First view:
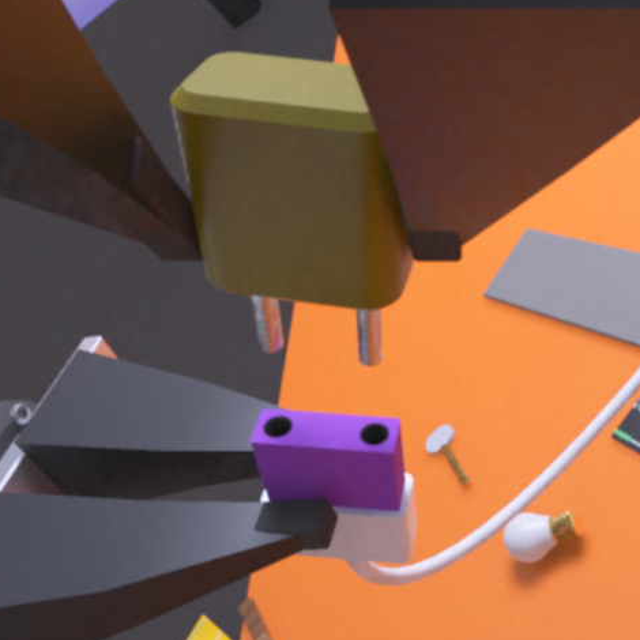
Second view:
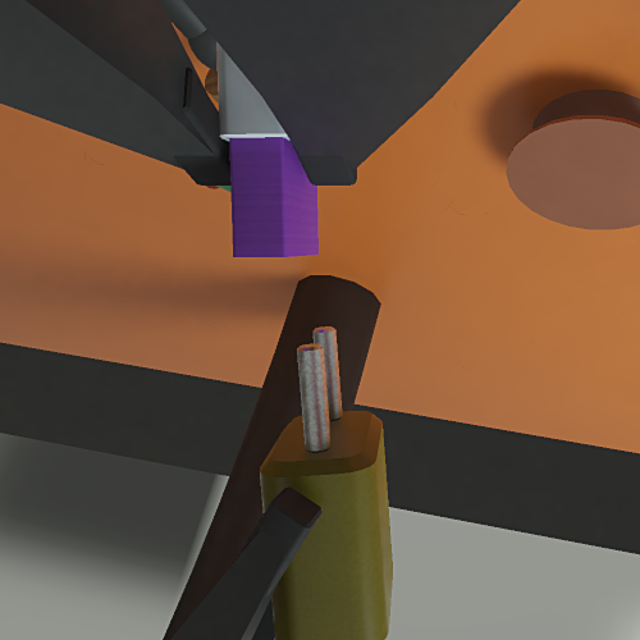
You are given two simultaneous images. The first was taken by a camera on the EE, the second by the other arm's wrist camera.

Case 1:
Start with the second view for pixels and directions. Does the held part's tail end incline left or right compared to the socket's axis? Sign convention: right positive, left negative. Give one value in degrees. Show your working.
Tip at [317, 336]
50 mm back along its center line: [339, 601]
If it were straight, that would be at [323, 608]
The difference has a component of 16.2 px right
At about 5.5 px/mm, that's 16.2 / 5.5 = 2.9 mm
Its tail end leans asin(2.9 / 50) = 3° that way, so its tip points left
So: 3

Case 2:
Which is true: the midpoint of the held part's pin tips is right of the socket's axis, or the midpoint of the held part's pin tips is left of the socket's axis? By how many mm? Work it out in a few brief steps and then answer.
Tip at [317, 336], socket at [280, 256]
Gap along the axis ≈ 14.3 mm
Pushed straight in, it lands at [315, 255]
Its miss has a component of 35.6 px right
Scale that way ≈ 5.76 px/mm
Offset = 35.6 / 5.76 = 6.2 mm
So: right, 6.2 mm

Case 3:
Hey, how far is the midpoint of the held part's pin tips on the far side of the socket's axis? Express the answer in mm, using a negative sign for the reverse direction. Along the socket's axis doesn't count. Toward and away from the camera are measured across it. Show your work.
The second view: tip at [317, 336], socket at [280, 256]
The first view: tip at [321, 353], socket at [326, 430]
Let g be the gap along the axis, d the offset away from the second view's camera, and s the offset to the right in the second view
s ≈ 6.2 mm
In the second view it looks 14.3 mm out along the axis: 1.0 g - 0.01 d = 14.3
In the first view it looks 1.8 mm across the axis (right is positive): 0.83 d + 0.55 s = 1.8
Solving: g = 14.3 mm, d = -1.9 mm
So: -1.9

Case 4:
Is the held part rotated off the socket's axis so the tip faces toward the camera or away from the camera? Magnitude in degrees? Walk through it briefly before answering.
Tip at [317, 336]
50 mm back along its center line: [339, 601]
If it were straight, that would be at [323, 608]
The difference has a component of 4.5 px away from the camera
At about 2.52 px/mm, that's 4.5 / 2.52 = 1.8 mm
Its tail end leans asin(1.8 / 50) = 2° that way, so its tip points toward the camera
So: toward, 2 degrees

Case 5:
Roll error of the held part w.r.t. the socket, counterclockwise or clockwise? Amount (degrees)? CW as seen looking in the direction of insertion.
clockwise, 3 degrees

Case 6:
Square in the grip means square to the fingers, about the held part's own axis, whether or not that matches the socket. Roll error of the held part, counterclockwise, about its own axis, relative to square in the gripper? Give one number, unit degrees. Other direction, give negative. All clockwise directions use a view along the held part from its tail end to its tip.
-8

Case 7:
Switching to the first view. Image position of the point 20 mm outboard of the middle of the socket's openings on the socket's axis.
[311, 355]

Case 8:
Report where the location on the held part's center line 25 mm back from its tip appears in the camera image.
[309, 240]

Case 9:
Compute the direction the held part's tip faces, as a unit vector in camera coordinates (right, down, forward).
[-0.04, 0.74, 0.67]

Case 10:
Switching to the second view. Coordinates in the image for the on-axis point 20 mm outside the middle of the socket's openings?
[282, 367]

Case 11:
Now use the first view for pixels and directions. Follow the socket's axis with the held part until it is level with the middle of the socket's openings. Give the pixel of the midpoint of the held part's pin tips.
[330, 405]

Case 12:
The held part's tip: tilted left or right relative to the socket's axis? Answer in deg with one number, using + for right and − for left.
-4

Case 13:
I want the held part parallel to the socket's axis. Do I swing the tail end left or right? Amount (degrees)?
left, 4 degrees

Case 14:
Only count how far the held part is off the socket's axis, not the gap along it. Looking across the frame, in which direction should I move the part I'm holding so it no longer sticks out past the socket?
To the left.

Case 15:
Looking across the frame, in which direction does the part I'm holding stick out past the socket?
To the right.
